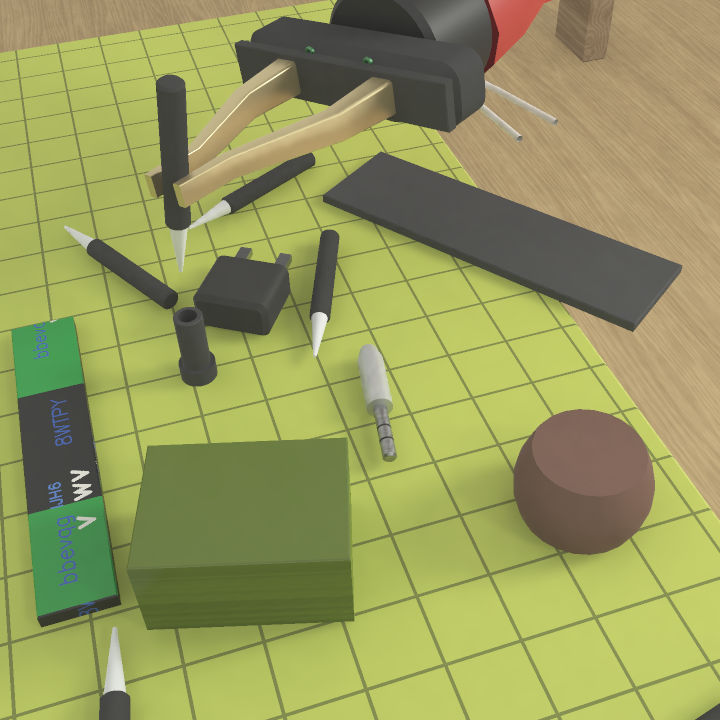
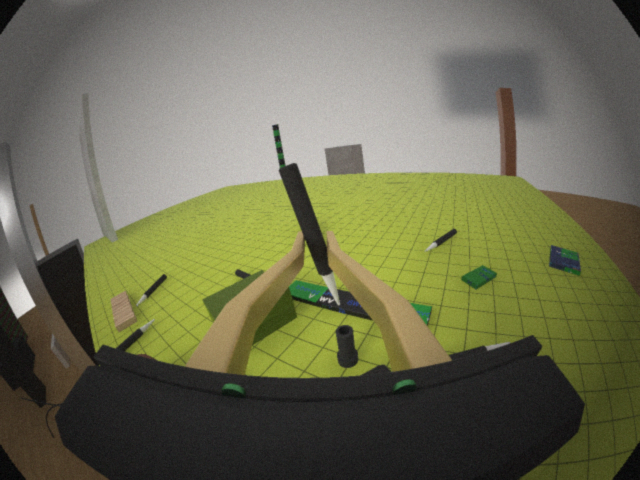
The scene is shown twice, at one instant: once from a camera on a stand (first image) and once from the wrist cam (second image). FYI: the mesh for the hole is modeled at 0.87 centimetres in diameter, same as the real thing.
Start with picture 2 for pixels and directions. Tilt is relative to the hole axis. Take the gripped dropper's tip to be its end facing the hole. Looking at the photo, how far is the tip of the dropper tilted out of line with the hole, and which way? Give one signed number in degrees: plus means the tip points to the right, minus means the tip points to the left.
10°

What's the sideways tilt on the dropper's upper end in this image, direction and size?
Left, 10°

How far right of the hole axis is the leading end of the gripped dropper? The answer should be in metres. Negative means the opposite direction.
-0.0012

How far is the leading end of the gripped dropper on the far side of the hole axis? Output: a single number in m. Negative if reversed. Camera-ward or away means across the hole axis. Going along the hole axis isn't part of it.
-0.0004
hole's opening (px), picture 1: [187, 315]
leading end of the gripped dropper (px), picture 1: [180, 271]
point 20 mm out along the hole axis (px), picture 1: [180, 281]
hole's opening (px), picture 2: [344, 330]
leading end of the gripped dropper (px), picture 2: [338, 304]
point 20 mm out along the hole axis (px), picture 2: [341, 310]
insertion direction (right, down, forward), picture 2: [0.15, 0.91, 0.38]
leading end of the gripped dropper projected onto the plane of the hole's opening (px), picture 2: [342, 331]
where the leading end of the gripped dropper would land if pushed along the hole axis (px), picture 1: [190, 316]
